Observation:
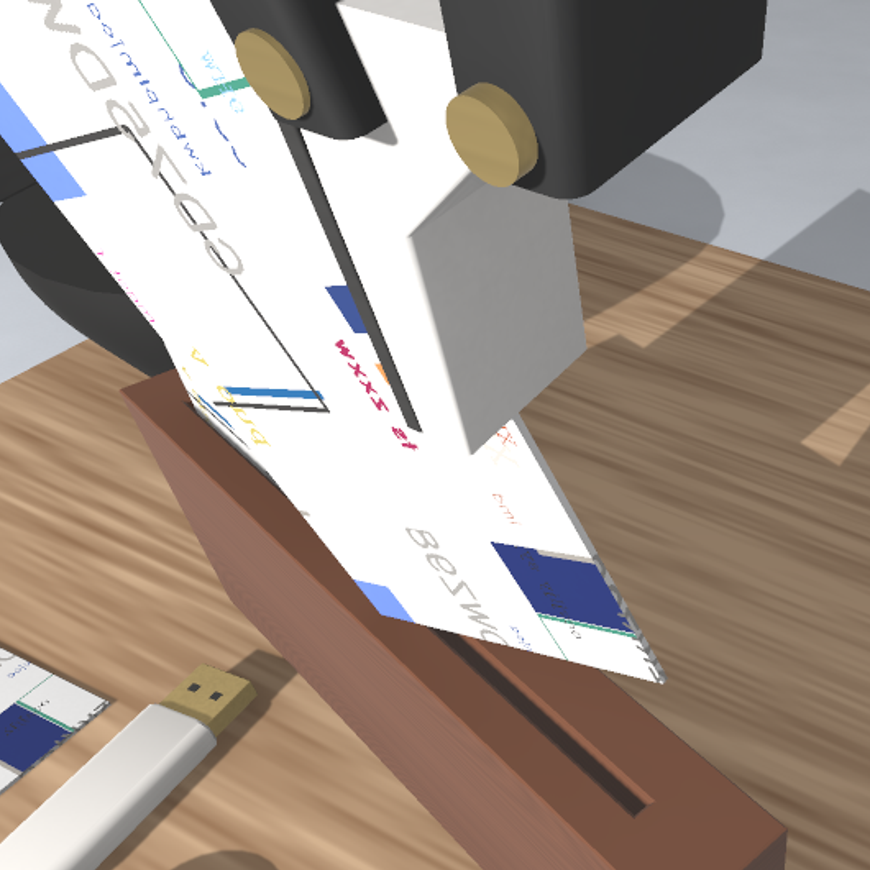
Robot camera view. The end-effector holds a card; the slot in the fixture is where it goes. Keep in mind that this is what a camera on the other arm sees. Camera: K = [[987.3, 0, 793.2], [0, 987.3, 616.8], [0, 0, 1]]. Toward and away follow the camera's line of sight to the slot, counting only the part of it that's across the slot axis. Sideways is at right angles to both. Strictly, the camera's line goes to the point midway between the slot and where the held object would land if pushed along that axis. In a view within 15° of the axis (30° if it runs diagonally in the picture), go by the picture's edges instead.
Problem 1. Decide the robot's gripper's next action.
Tilt the card's tail end 17° right and 12° closer to the camera, pivoting on its tip. Roll it 13° clockwise, as seen from its tail end. Move the card 0.0015 m left and 0.0011 m farther from the camera. Then slide it straight in.
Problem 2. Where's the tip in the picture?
(509, 643)
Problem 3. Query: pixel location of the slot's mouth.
(507, 684)
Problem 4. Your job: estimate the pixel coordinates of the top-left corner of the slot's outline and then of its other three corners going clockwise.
(388, 586), (402, 578), (648, 801), (634, 813)
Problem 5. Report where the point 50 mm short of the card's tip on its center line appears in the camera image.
(263, 289)
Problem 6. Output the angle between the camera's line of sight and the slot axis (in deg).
41°
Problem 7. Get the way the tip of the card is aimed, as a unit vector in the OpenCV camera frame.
[0.29, 0.71, 0.64]
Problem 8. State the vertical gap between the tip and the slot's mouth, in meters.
0.0090 m
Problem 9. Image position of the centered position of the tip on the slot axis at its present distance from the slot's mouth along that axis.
(495, 640)
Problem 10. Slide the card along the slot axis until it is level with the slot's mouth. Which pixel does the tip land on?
(519, 687)
